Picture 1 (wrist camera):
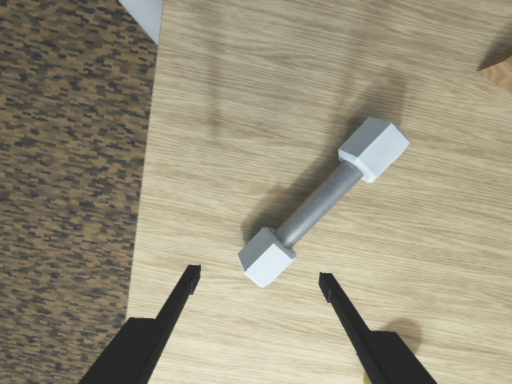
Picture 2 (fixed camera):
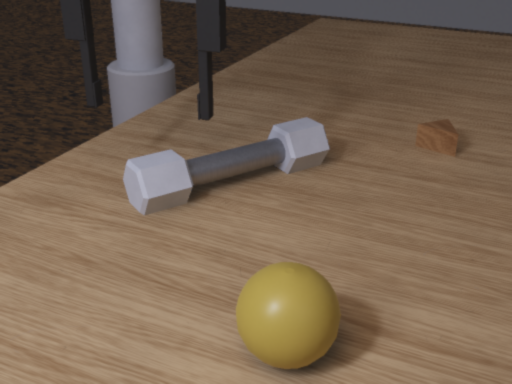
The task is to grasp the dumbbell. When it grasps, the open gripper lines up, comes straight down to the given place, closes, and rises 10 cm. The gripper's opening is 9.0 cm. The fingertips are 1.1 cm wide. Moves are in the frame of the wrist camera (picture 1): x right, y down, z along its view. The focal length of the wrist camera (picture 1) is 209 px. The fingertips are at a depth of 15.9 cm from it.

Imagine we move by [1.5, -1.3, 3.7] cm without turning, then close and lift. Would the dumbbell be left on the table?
Yes.
